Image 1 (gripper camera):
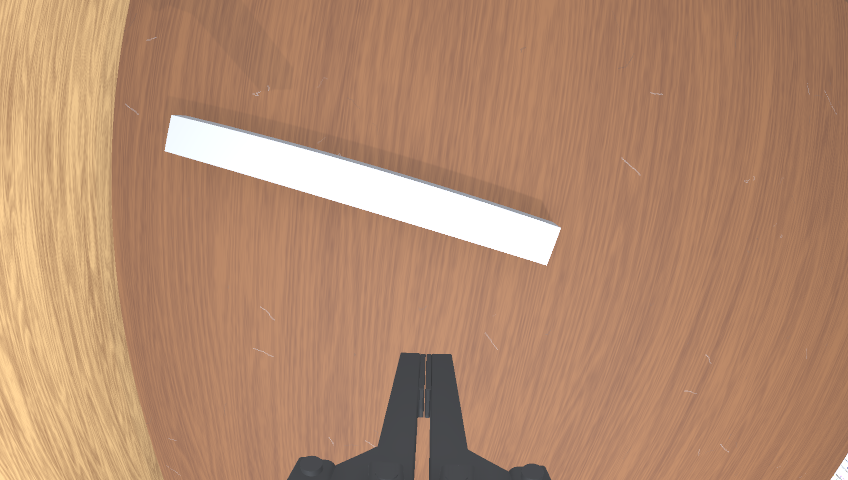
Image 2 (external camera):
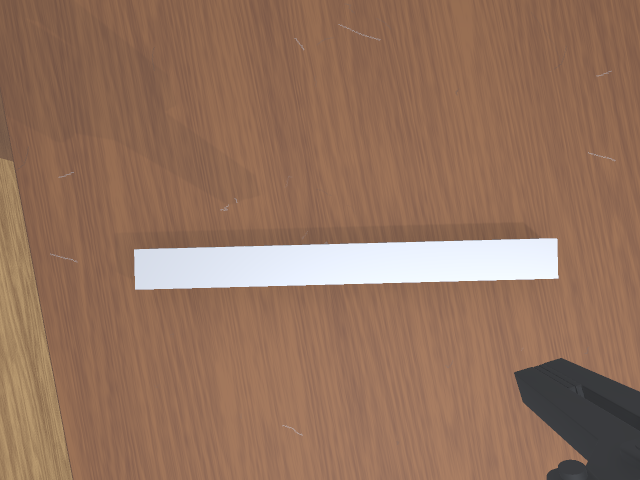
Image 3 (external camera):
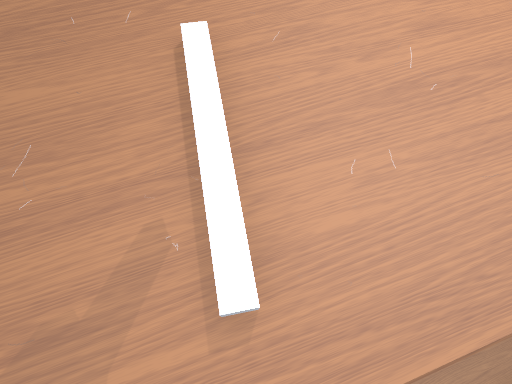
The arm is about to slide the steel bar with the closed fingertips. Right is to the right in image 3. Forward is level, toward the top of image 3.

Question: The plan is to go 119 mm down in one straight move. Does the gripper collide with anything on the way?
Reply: Yes
